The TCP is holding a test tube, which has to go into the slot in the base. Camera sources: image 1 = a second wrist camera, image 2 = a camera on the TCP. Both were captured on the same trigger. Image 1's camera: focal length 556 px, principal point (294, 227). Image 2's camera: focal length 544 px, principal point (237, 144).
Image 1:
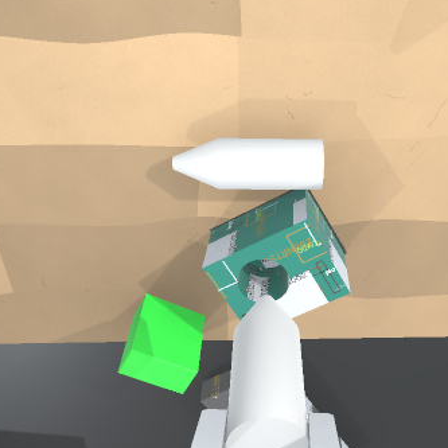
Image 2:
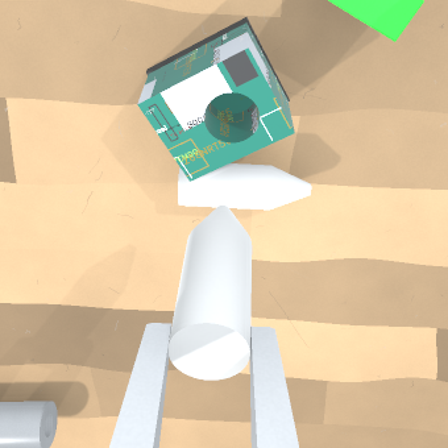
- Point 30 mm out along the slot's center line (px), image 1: (259, 332)

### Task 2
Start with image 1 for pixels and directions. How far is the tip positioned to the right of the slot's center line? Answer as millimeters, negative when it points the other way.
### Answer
1.5

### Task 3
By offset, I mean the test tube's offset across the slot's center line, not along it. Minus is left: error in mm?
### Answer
1.5 mm
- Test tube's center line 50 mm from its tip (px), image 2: (210, 335)
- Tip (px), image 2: (222, 211)
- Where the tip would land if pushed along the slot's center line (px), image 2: (224, 157)
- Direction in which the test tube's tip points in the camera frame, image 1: [-0.05, -0.48, 0.87]
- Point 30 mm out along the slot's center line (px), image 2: (231, 160)
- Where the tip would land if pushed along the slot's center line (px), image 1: (270, 245)
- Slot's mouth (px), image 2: (232, 118)
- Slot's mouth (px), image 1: (263, 281)
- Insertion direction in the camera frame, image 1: [-0.01, -0.48, 0.88]
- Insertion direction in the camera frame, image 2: [-0.01, -0.48, 0.88]
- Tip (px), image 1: (266, 301)

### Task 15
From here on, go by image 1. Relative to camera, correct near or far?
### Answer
Far

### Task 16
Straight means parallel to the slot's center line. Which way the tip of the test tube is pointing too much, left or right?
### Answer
It points too much to the left.
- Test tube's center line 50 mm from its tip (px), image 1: (267, 429)
